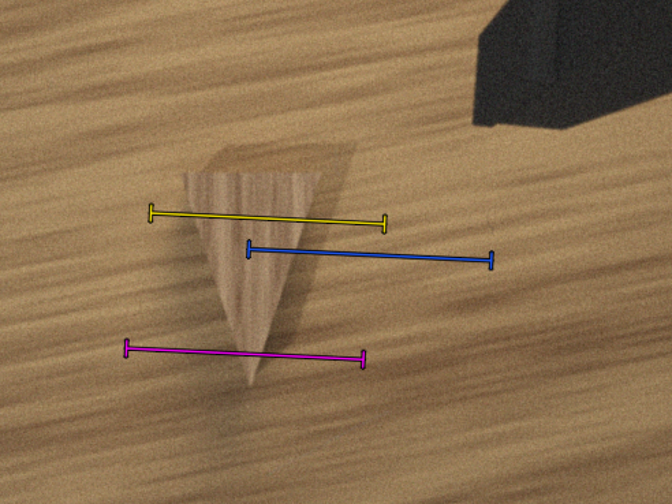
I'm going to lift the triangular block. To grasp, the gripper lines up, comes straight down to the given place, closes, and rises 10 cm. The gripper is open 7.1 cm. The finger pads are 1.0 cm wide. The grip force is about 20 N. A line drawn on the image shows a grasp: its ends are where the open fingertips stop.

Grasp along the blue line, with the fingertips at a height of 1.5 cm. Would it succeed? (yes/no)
no
